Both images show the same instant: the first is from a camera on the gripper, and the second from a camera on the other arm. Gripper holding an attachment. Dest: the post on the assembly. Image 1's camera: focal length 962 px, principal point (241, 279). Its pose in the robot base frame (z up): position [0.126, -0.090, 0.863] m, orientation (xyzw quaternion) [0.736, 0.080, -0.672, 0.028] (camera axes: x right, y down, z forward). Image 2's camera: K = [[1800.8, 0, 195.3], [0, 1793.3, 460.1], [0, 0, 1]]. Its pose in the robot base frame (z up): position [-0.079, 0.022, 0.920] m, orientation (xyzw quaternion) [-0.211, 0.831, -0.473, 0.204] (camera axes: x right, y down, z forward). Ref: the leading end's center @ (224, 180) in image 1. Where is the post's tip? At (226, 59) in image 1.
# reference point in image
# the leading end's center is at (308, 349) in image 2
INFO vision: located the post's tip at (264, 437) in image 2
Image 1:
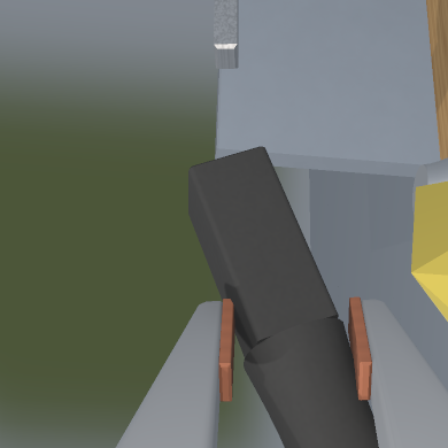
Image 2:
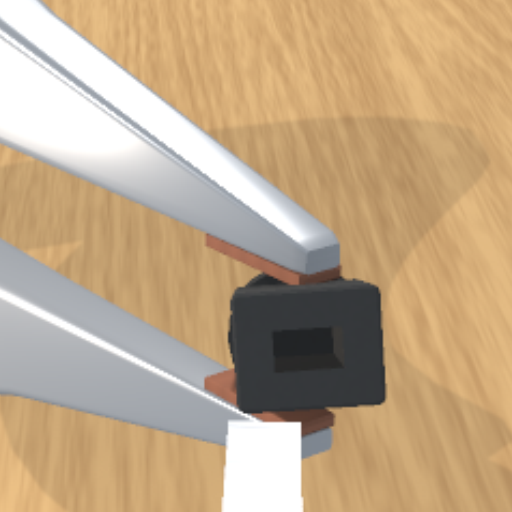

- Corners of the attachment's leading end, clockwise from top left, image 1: (187, 166), (265, 143), (258, 193), (187, 214)
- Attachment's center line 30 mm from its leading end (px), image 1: (308, 384)
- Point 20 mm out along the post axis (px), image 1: (225, 190)
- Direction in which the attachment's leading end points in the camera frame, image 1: [-0.35, -0.86, 0.37]
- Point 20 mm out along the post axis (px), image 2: (267, 336)
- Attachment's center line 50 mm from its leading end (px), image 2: (294, 324)
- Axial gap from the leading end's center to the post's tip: 16.6 mm
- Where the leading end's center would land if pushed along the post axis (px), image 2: (310, 435)
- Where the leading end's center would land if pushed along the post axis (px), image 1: (225, 74)

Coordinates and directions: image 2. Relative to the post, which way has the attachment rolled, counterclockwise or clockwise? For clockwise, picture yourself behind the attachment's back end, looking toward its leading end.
Clockwise

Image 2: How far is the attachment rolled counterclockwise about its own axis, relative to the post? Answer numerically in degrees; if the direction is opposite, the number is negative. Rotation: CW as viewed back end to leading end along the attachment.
-5

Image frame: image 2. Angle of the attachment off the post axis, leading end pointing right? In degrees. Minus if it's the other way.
1

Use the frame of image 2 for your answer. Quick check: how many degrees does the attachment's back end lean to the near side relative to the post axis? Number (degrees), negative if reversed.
-20

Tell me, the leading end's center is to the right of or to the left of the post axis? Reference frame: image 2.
Right

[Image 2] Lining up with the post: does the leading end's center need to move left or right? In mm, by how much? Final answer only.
Left, 3.6 mm

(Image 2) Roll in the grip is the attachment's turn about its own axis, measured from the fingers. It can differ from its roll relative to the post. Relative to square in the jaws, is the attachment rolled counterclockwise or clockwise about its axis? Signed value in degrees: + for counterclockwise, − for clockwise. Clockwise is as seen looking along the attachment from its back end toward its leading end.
-5

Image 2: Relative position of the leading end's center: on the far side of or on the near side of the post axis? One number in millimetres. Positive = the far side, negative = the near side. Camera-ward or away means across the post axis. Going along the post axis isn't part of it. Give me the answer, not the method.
-0.2
